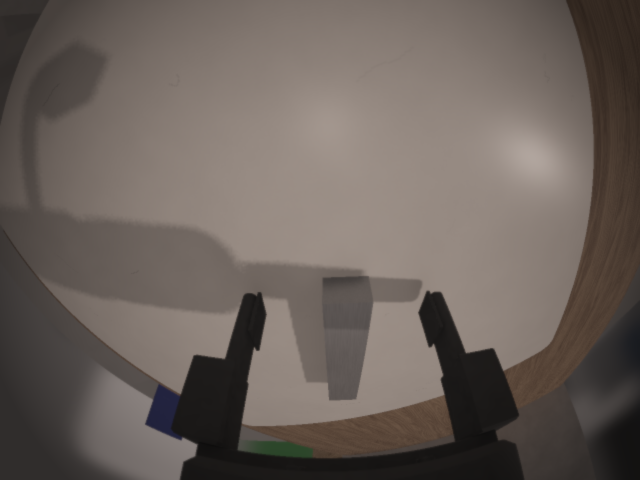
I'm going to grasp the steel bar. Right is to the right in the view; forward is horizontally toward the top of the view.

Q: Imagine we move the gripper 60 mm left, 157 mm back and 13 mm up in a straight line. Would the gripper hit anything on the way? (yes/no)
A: yes
